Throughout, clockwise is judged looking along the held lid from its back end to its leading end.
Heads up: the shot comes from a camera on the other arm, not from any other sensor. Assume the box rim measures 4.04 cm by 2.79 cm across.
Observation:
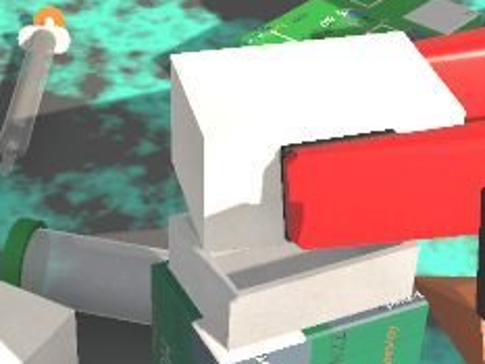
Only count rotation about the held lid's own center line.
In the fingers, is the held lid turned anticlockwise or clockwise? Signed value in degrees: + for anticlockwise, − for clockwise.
0

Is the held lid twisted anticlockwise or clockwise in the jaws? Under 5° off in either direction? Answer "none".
none
